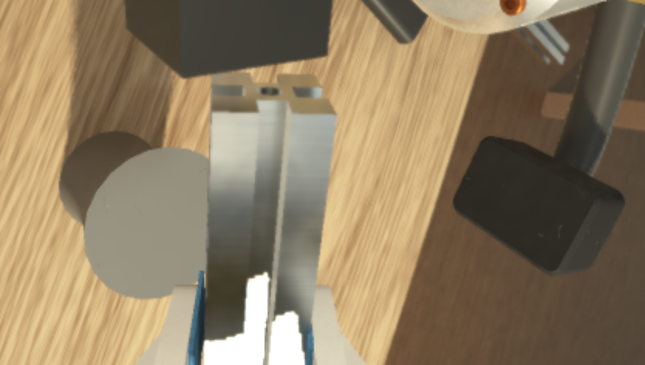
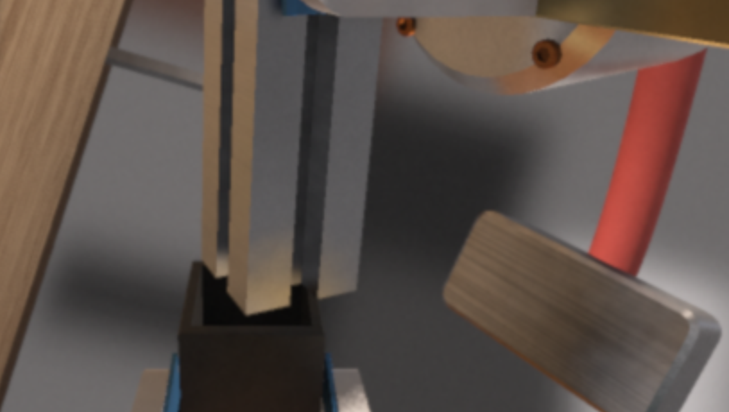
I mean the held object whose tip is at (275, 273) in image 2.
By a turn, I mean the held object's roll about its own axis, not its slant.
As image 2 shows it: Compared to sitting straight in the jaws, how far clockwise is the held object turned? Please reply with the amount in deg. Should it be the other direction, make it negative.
5
